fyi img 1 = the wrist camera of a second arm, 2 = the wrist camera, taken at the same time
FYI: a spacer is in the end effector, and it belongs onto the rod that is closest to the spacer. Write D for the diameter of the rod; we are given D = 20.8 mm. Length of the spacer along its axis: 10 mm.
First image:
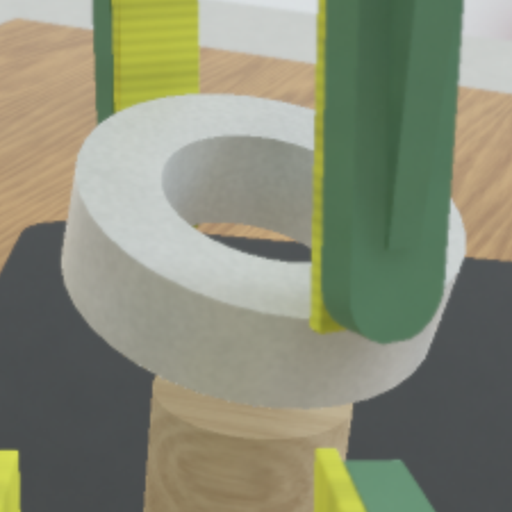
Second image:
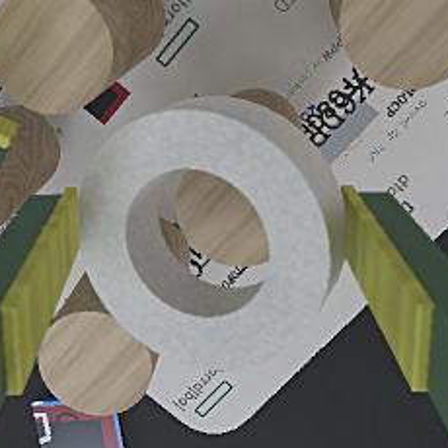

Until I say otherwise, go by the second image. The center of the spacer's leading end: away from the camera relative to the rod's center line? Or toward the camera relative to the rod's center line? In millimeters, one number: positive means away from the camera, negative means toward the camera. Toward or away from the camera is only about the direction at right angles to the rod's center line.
-2.2

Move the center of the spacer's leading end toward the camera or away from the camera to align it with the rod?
Away

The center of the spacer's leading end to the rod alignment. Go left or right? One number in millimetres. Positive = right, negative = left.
+1.8

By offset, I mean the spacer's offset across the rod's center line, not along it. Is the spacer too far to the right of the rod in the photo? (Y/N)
N

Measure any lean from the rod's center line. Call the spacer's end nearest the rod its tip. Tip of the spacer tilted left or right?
Right

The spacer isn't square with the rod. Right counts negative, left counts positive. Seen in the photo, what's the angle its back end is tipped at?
15°
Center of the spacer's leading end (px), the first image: (248,284)
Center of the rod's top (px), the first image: (252,392)
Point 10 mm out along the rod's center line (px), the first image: (262,303)
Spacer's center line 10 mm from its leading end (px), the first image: (271,200)
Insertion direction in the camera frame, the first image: [-0.06, 0.90, 0.44]
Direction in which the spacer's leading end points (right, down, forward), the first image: [-0.16, 0.75, 0.64]
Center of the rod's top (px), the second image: (238,208)
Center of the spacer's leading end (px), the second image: (222,220)
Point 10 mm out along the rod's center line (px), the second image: (233,230)
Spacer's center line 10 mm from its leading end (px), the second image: (196,243)
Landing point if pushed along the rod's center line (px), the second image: (230,193)
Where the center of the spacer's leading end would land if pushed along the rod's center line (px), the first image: (236,401)

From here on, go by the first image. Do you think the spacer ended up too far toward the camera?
Yes
